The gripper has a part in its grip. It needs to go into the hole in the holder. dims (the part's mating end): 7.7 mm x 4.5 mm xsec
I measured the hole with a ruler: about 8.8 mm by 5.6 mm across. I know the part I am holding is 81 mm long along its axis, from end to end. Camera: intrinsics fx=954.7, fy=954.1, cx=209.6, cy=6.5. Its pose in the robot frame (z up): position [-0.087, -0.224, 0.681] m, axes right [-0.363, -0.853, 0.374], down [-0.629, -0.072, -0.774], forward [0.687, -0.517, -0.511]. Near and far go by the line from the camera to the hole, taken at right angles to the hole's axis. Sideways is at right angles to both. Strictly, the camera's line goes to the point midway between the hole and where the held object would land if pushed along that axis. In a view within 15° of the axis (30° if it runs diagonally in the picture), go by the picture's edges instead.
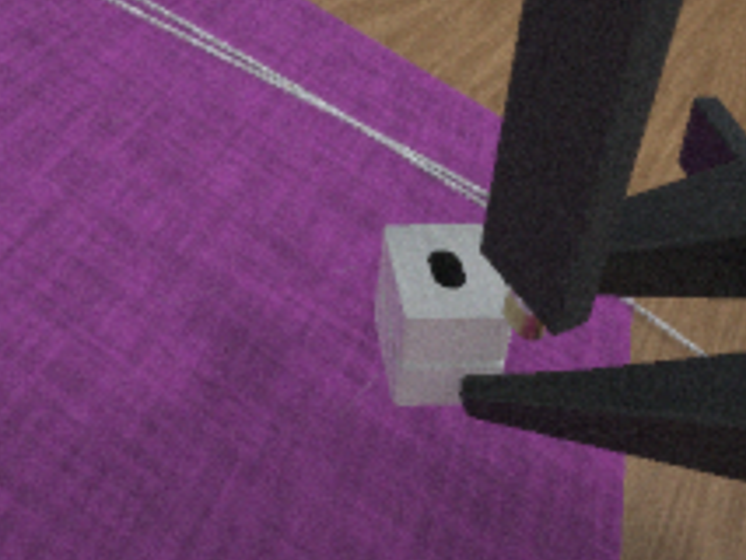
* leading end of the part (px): x=523, y=322
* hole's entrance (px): x=446, y=268
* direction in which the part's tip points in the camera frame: [0.05, 0.81, 0.59]
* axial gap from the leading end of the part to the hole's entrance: 1.9 mm
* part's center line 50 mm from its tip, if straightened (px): x=584, y=69
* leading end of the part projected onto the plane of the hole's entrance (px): x=521, y=330
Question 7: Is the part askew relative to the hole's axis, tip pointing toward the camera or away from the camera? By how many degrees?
away, 6°
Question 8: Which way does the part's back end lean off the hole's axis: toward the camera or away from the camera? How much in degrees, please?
toward, 6°
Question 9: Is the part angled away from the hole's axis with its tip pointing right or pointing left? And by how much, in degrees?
right, 1°
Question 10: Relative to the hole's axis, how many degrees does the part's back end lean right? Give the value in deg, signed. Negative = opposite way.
-1
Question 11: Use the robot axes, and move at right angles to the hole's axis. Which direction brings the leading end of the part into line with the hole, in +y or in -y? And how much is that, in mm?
+y, 2.5 mm
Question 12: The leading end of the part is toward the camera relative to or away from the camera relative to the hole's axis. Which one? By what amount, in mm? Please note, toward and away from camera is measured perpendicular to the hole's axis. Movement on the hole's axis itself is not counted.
toward, 9.0 mm
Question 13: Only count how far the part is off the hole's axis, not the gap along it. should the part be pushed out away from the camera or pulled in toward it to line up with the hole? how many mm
pushed out away from the camera, 9.0 mm
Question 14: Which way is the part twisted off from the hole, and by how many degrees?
Counterclockwise, 23°
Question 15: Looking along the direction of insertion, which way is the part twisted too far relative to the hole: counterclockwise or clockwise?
counterclockwise
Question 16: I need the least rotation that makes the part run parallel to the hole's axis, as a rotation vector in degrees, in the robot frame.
[4, 3, -2]
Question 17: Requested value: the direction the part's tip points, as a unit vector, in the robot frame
[-0.12, -0.41, -0.91]
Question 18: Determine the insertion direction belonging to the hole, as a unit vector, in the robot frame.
[-0.19, -0.33, -0.93]
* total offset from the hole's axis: 16.3 mm
